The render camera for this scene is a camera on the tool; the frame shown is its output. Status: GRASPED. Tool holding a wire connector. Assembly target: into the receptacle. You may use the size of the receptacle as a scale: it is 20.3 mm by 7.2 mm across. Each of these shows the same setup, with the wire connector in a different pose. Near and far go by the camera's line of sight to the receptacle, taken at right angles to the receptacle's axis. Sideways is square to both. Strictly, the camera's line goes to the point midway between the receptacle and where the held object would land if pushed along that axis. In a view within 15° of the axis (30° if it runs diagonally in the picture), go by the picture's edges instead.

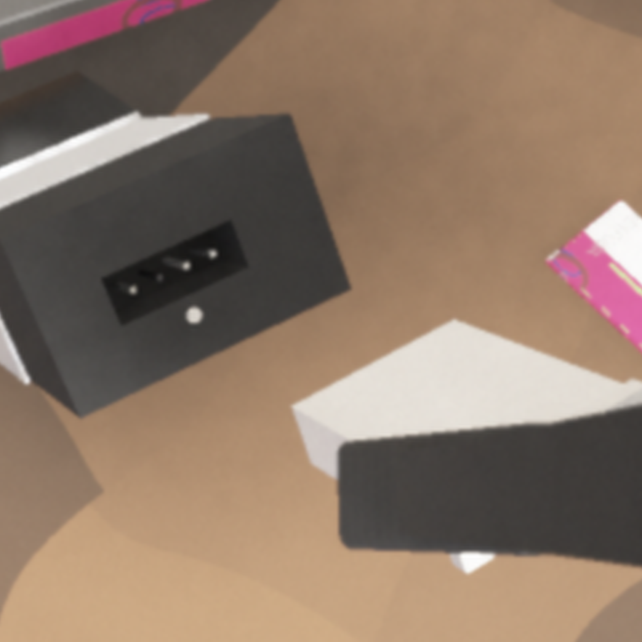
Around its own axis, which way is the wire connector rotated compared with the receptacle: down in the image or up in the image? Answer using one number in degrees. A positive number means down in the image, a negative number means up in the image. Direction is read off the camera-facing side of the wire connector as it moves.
1
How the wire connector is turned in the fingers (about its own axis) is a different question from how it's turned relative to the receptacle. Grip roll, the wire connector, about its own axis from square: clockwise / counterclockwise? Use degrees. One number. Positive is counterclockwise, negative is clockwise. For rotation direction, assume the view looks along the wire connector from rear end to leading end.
28
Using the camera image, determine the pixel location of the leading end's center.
(381, 390)
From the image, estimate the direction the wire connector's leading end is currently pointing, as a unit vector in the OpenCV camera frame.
[-0.46, -0.34, 0.82]

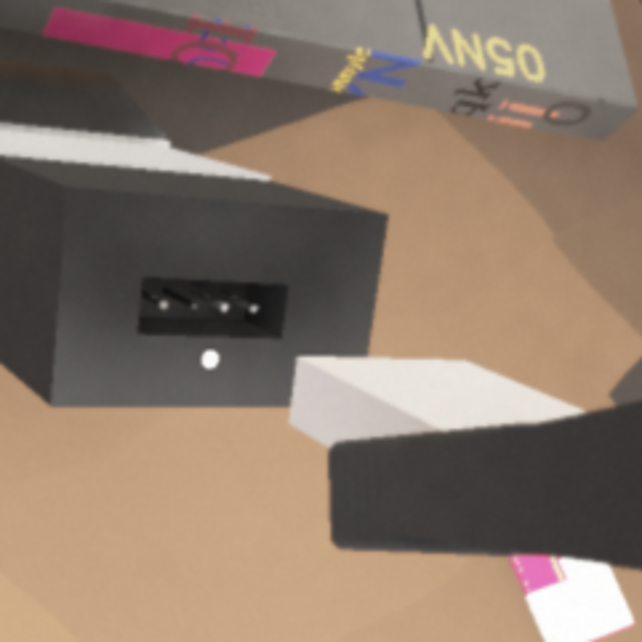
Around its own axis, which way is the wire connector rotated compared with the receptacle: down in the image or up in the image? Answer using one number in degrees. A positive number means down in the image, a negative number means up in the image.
0
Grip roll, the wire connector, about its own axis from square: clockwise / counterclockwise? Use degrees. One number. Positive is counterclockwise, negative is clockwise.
0
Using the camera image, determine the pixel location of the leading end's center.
(377, 390)
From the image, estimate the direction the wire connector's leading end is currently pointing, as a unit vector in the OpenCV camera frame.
[-0.46, -0.34, 0.82]

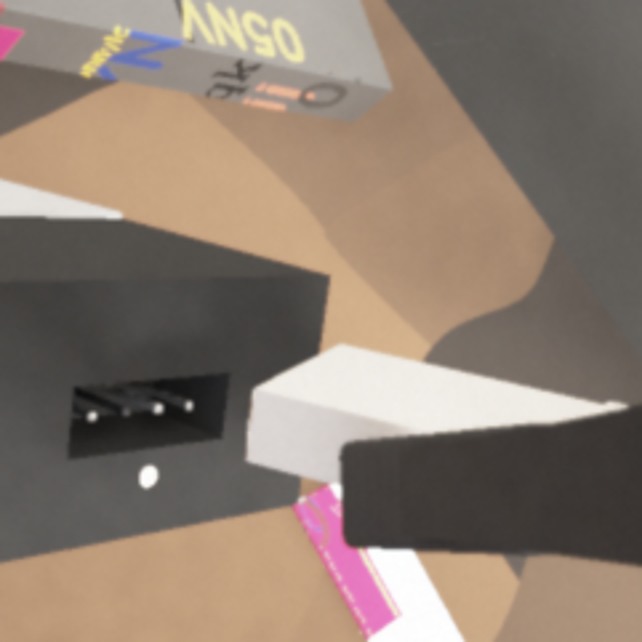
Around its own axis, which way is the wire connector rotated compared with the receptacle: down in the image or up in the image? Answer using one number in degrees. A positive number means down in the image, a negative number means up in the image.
4
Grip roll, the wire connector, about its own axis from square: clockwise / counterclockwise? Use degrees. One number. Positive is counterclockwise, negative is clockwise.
3
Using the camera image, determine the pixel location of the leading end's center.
(293, 398)
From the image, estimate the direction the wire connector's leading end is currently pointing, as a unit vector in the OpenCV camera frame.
[-0.91, -0.26, 0.33]

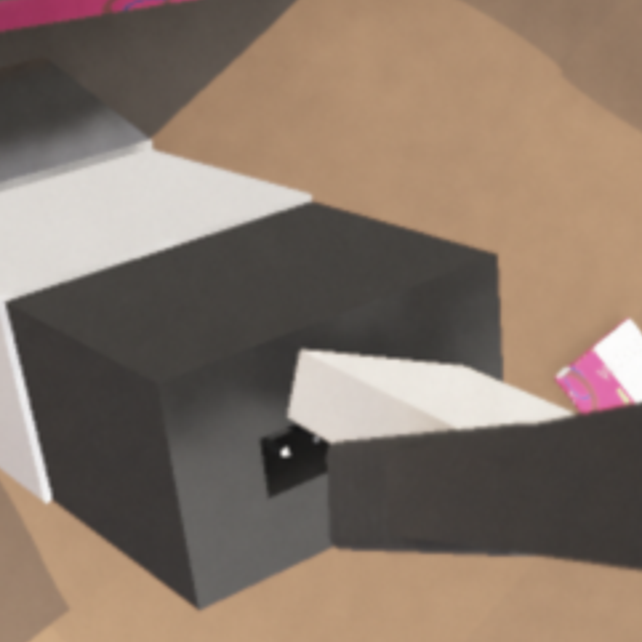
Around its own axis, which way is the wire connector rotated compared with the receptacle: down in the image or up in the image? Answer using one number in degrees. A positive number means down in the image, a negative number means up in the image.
-22
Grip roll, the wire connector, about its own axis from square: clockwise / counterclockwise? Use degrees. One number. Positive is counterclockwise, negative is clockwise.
-4
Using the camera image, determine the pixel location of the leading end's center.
(377, 390)
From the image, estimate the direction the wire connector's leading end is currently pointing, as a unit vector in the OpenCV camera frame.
[-0.46, -0.34, 0.82]

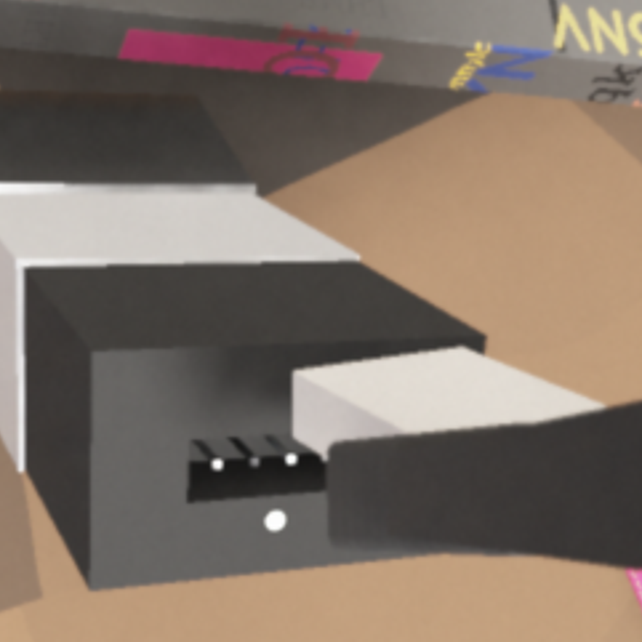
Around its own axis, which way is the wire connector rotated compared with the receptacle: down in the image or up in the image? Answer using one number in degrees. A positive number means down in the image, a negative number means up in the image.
3
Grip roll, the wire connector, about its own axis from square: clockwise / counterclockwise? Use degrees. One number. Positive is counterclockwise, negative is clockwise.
8
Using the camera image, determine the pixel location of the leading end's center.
(377, 390)
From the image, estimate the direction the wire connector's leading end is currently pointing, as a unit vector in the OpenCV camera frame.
[-0.46, -0.34, 0.82]

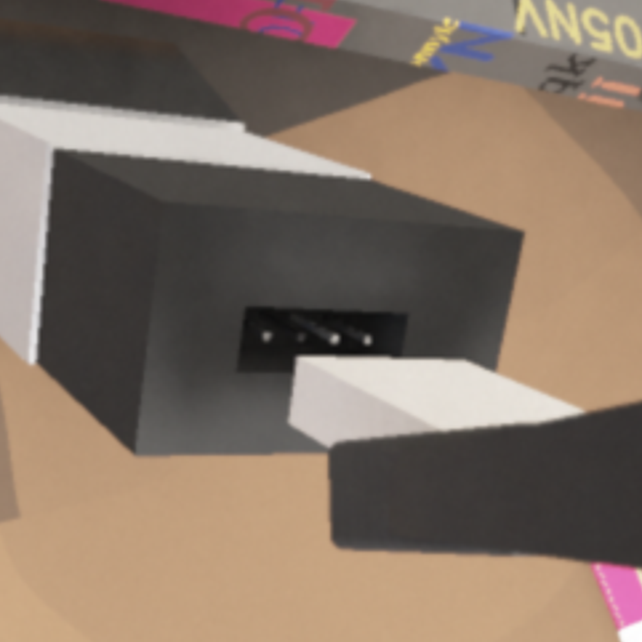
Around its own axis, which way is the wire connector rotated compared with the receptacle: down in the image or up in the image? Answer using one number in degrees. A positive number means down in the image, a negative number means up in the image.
0
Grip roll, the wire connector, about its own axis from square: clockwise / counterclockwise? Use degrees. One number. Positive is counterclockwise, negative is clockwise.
0
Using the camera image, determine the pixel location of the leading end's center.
(377, 390)
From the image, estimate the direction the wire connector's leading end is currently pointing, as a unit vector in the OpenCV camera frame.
[-0.46, -0.34, 0.82]

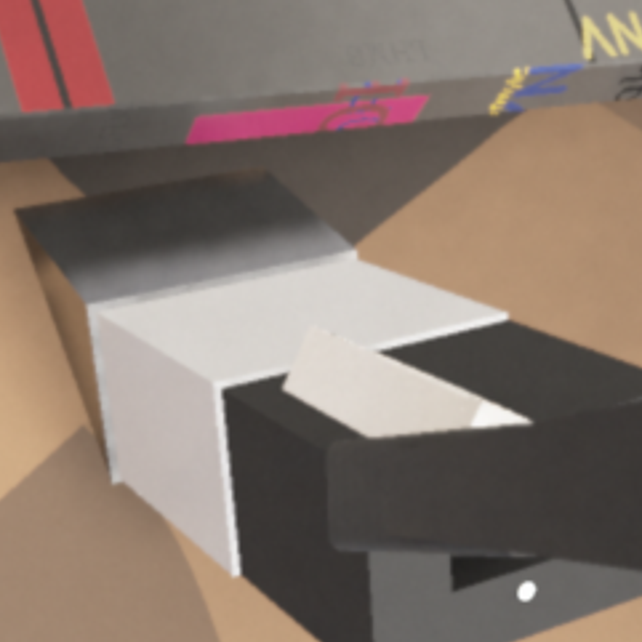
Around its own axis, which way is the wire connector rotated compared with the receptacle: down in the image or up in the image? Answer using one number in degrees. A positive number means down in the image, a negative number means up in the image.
-31
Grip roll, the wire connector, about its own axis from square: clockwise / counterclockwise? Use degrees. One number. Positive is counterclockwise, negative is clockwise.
-18
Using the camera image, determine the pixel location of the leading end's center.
(371, 387)
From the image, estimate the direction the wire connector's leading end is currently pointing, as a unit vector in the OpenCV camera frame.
[-0.48, -0.35, 0.80]

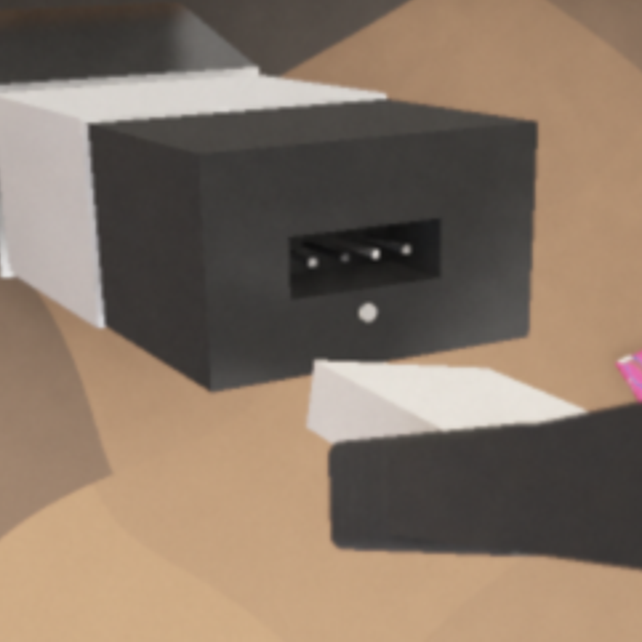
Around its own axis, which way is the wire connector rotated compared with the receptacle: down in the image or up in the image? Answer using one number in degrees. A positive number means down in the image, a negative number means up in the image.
-10
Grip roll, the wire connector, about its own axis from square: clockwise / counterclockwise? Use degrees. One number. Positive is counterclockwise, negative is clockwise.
0
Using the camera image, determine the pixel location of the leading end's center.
(397, 396)
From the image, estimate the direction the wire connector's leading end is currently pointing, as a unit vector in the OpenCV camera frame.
[-0.38, -0.32, 0.87]
